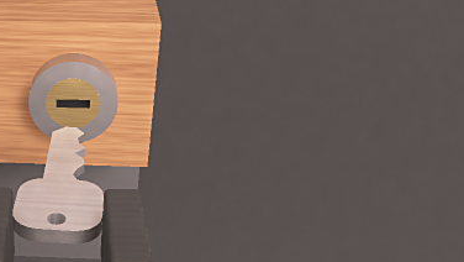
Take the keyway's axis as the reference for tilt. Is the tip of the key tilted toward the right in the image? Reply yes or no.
yes
